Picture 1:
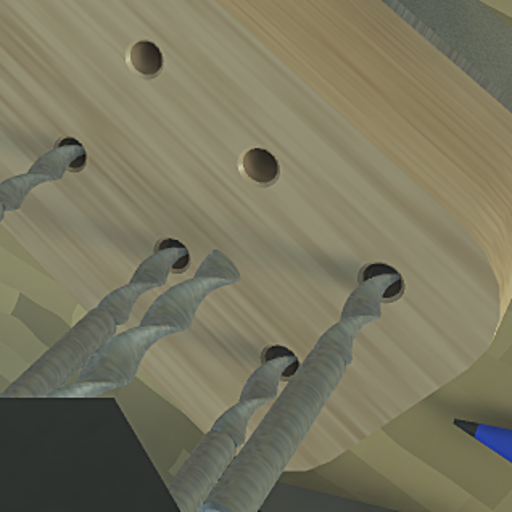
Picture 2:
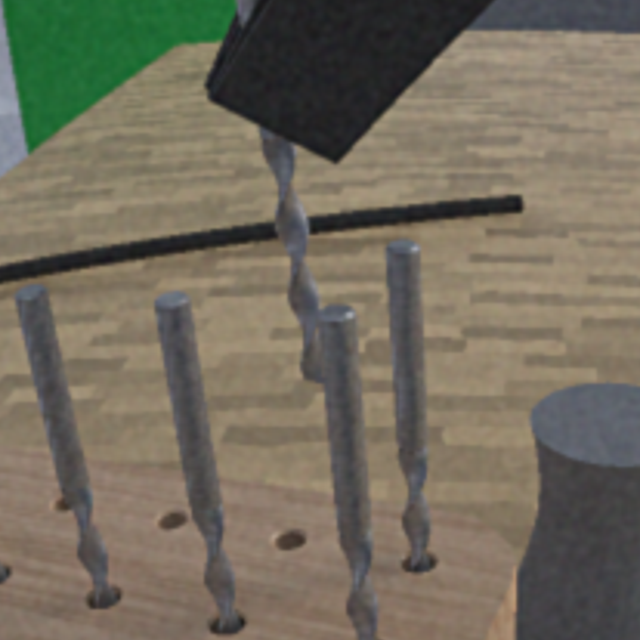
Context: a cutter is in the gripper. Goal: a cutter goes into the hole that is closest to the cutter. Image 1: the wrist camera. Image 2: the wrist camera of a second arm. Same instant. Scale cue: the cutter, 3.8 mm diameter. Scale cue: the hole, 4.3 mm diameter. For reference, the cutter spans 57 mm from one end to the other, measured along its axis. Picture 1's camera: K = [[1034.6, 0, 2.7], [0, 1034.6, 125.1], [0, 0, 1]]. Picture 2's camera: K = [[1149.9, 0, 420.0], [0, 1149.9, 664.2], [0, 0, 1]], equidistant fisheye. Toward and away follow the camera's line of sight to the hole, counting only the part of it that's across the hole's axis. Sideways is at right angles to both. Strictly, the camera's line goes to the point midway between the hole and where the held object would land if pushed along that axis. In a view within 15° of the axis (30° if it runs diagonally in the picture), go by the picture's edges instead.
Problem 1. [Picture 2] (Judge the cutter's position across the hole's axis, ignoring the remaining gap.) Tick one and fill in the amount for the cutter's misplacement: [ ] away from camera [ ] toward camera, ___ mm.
Away from camera, 1.2 mm
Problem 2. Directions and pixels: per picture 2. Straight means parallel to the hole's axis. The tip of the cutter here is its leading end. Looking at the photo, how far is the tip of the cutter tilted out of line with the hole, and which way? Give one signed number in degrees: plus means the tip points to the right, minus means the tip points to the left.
4°
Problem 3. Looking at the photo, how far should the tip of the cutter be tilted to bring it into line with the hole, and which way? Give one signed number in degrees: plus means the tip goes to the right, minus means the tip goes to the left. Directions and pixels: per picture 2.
-4°
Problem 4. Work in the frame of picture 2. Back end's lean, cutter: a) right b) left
b
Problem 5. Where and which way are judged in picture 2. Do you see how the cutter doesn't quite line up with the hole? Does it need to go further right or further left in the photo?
It needs to go further left.
